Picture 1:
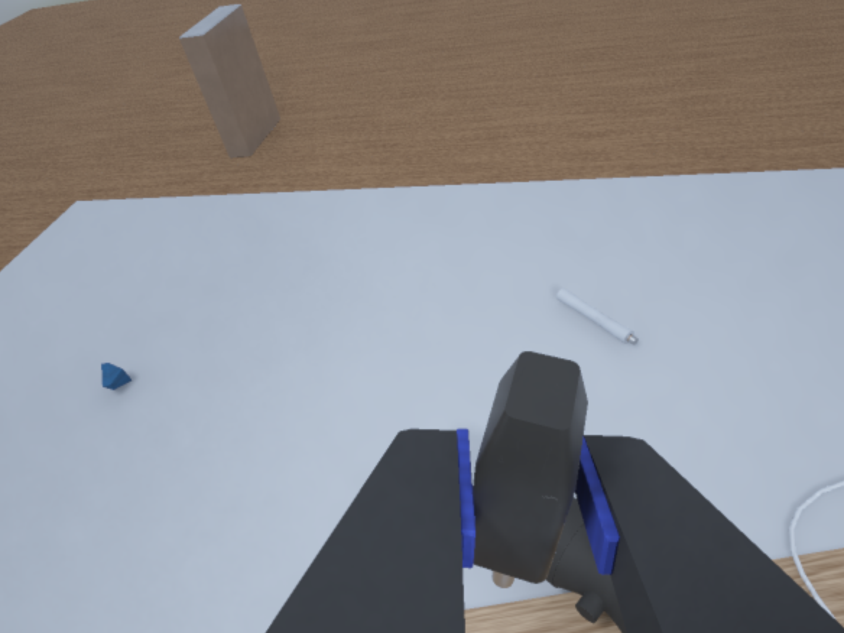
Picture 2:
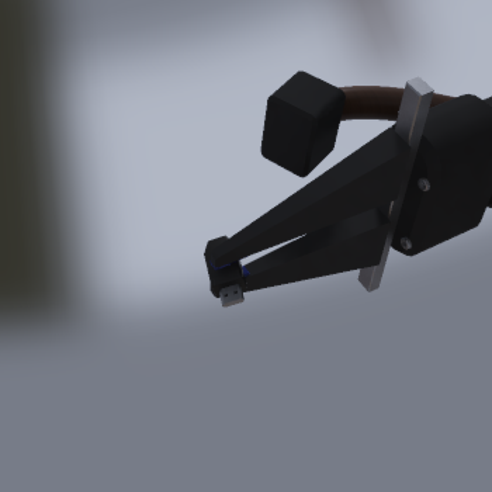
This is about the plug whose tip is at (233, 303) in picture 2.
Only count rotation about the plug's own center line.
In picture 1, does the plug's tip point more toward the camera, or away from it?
Away
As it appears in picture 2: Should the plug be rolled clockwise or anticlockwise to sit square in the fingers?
Clockwise
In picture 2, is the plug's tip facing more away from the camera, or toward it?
Toward
